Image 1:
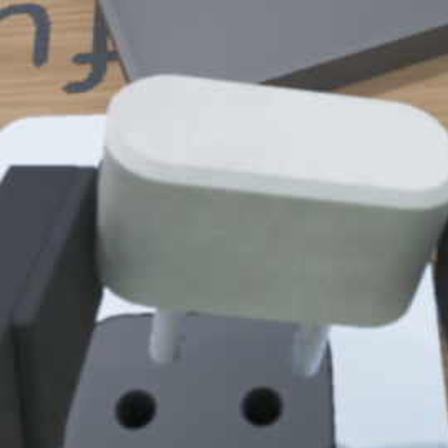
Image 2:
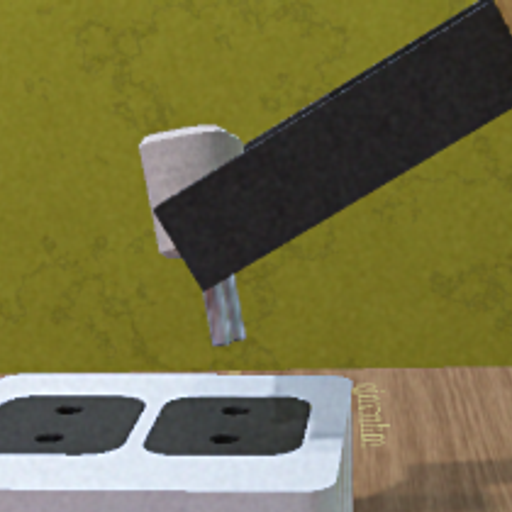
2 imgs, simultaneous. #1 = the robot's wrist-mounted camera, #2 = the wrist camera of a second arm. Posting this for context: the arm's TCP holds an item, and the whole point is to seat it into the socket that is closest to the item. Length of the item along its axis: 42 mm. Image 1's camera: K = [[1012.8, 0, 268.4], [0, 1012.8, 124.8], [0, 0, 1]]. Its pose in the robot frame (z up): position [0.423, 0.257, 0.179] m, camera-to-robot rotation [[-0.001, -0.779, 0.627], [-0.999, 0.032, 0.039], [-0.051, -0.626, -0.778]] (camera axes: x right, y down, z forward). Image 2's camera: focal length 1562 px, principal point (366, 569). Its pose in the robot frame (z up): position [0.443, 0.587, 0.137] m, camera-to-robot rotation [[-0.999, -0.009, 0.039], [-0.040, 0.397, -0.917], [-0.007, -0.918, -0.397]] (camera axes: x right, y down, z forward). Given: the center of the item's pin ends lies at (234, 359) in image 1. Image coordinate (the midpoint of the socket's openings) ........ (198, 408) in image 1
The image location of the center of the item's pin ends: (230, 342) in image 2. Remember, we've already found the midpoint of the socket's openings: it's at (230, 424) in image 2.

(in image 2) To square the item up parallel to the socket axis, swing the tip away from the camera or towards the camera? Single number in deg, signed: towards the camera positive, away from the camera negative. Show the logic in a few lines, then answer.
If it were straight, the item would be seen about 75° from end-on
It's seen about 89° from end-on
Its back end leans 89 - 75 = 14° away from the camera, so its tip points towards the camera
Final answer: -14

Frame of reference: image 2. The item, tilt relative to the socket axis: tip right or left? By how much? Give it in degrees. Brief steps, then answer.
Tip at (230, 342)
30 mm back along its center line: (203, 198)
If it were straight, that would be at (223, 198)
The difference has a component of 21.0 px left
At about 4.9 px/mm, that's 21.0 / 4.9 = 4.3 mm
Its back end leans asin(4.3 / 30) = 8° that way, so its tip points right
Final answer: 8° right

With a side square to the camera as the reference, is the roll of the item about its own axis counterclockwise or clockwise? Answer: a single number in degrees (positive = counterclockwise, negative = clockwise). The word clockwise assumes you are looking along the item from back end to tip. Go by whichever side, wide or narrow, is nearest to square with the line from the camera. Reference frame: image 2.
-9

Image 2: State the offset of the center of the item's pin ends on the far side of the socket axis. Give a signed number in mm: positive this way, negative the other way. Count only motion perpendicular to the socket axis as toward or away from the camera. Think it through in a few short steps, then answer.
Image 2: tip at (230, 342), socket at (230, 424)
Image 1: tip at (234, 359), socket at (198, 408)
Let g be the gap along the axis, d the offset away from image 2's camera, and s the offset to the right in image 2
s ≈ 0.8 mm
In image 2 it looks 17.0 mm out along the axis: 0.95 g + 0.31 d = 17.0
In image 1 it looks 6.3 mm across the axis (right is positive): 0.99 d - 0.15 s = 6.3
Solving: g = 15.8 mm, d = 6.5 mm
Final answer: 6.5

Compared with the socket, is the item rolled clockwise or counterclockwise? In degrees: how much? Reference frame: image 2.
0°

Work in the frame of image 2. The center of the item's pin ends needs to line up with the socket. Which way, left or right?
left
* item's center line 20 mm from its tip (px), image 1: (256, 264)
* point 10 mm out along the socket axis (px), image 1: (191, 379)
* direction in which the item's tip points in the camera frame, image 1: [-0.16, 0.74, 0.65]
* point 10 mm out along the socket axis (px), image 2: (228, 378)
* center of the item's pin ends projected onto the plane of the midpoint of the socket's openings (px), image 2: (233, 414)
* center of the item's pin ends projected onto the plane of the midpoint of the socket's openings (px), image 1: (242, 406)

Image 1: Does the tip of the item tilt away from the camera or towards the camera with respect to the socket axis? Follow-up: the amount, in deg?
7° towards

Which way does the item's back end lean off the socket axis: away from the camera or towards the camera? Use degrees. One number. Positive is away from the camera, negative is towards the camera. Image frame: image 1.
7
